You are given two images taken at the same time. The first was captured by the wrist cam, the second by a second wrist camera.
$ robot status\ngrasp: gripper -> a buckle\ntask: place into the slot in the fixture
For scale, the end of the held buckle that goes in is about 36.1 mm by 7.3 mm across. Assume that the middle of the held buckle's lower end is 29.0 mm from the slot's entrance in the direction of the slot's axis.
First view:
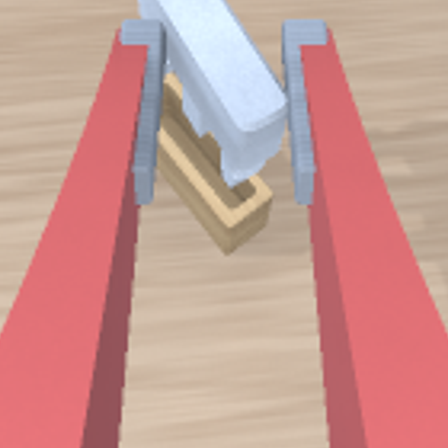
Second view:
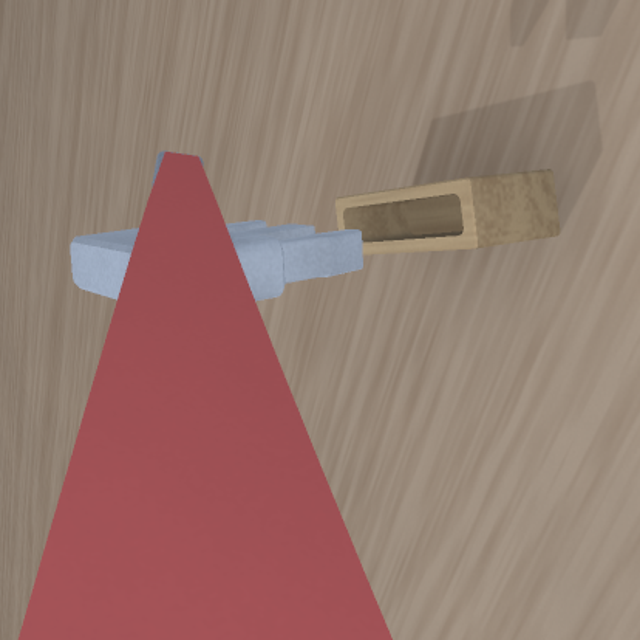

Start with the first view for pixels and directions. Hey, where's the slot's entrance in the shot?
[197, 144]
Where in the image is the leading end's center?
[205, 115]
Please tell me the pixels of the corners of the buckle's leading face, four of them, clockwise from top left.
[154, 63], [183, 49], [259, 171], [229, 188]
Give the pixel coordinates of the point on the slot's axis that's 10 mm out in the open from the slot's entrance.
[197, 127]
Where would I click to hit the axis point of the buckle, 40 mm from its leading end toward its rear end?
[209, 30]
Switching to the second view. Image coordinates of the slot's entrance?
[397, 220]
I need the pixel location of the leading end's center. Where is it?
[305, 242]
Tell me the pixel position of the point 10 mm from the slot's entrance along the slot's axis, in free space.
[361, 225]
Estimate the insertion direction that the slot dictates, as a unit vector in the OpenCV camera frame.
[0.89, -0.11, 0.44]
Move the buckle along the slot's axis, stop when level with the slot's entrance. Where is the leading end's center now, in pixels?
[417, 227]
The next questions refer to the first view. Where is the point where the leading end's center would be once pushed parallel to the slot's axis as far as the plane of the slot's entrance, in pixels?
[205, 165]
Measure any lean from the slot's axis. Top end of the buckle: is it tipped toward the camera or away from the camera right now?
toward
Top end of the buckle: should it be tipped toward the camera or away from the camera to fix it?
away
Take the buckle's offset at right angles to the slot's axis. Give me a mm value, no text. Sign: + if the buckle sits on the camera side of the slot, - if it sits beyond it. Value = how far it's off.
5.7
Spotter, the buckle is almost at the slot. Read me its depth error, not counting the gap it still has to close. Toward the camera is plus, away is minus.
+5.7 mm
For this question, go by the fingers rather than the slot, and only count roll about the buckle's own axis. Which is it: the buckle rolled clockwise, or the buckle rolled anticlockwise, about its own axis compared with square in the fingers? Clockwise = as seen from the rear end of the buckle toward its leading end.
anticlockwise
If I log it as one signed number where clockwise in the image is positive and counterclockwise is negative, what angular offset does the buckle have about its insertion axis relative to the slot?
8°
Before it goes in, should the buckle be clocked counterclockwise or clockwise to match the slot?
counterclockwise
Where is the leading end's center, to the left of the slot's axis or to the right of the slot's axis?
right
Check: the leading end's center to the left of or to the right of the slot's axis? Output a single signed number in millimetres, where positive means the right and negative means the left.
1.9
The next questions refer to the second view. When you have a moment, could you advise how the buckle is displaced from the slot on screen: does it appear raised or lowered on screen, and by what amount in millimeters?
Lowered, 2.1 mm
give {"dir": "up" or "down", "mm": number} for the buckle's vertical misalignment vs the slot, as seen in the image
{"dir": "down", "mm": 2.1}
